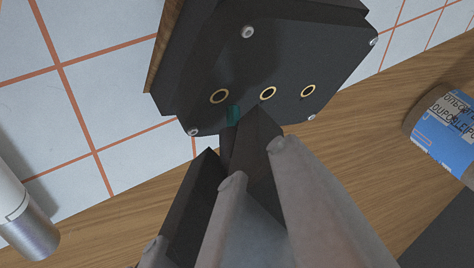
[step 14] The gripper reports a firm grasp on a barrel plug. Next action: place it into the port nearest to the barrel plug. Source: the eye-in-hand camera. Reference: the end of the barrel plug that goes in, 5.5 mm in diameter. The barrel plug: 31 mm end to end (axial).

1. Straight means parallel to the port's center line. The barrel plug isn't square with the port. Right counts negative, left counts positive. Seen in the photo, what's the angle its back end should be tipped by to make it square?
-26.3°
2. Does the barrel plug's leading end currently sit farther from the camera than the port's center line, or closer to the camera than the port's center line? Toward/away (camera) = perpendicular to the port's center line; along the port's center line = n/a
farther
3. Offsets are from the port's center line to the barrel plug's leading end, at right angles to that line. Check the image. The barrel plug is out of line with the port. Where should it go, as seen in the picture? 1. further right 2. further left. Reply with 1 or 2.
2
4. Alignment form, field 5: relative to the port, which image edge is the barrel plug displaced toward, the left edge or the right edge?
Right edge
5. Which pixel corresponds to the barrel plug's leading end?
(232, 106)
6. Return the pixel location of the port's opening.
(219, 96)
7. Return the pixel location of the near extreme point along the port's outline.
(216, 92)
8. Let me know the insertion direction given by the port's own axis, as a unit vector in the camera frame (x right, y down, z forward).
[-0.47, -0.76, 0.45]
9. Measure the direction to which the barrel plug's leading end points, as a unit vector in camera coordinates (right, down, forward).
[-0.05, -0.92, 0.38]
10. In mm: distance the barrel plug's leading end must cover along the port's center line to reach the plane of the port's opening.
2.3 mm
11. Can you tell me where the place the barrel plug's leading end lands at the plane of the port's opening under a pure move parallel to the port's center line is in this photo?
(230, 102)
